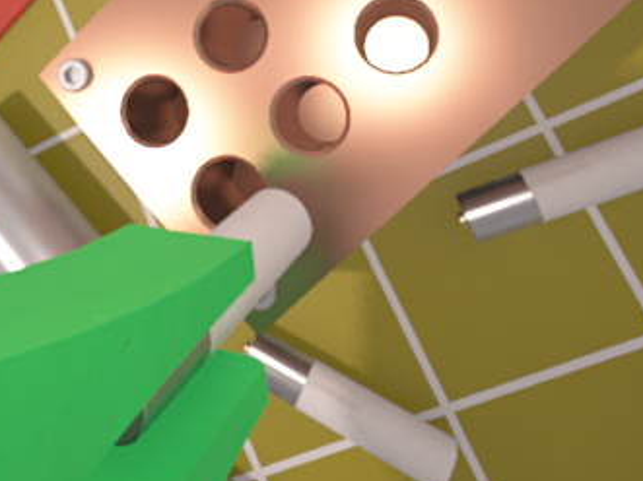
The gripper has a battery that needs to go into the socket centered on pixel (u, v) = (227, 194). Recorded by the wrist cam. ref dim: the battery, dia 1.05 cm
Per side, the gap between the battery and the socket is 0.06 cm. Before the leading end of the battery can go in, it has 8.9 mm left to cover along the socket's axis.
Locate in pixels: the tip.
(279, 221)
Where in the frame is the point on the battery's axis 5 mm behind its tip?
(265, 234)
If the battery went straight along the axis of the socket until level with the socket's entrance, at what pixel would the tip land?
(288, 212)
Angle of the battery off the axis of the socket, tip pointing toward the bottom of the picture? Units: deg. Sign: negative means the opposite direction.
-14
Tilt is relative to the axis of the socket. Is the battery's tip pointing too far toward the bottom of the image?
No
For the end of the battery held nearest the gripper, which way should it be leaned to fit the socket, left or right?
right
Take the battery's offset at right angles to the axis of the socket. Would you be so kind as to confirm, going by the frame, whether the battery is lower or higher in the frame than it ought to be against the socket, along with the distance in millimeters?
Lower, 2.4 mm
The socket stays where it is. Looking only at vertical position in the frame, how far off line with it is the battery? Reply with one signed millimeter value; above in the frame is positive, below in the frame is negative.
-2.4 mm
